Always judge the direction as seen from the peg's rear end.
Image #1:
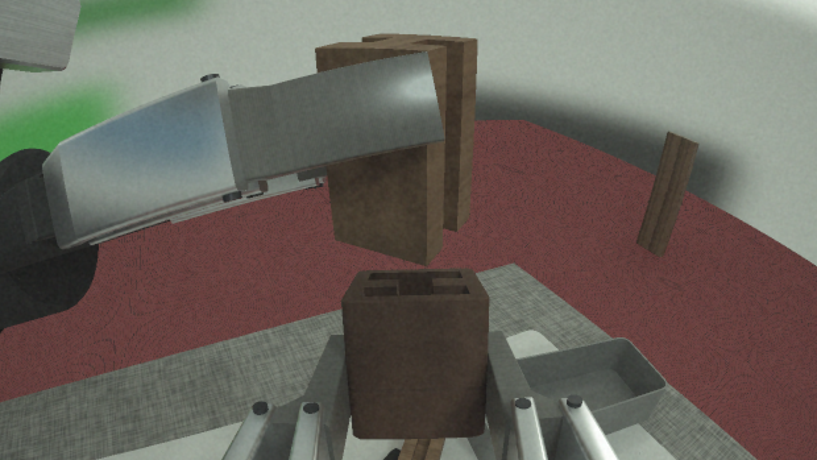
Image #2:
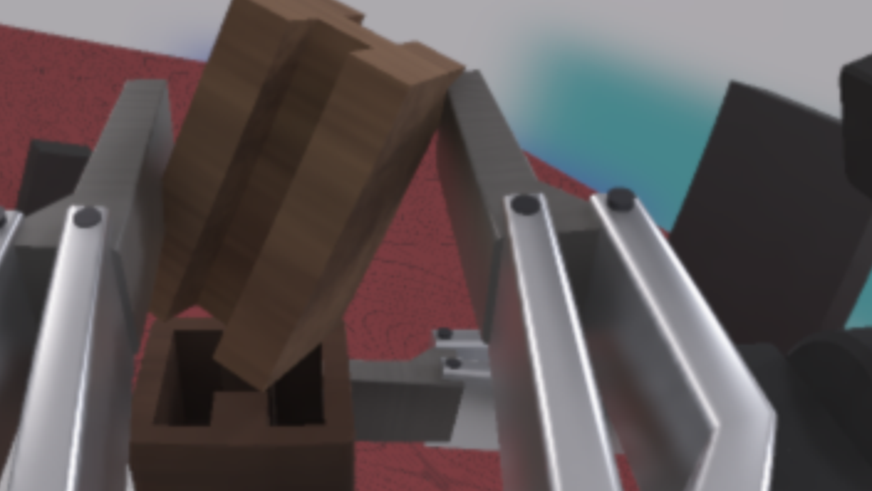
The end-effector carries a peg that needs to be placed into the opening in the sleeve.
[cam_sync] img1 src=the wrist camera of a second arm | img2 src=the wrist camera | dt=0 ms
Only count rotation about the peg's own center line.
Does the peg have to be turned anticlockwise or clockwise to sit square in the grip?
anticlockwise
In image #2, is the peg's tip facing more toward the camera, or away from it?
away
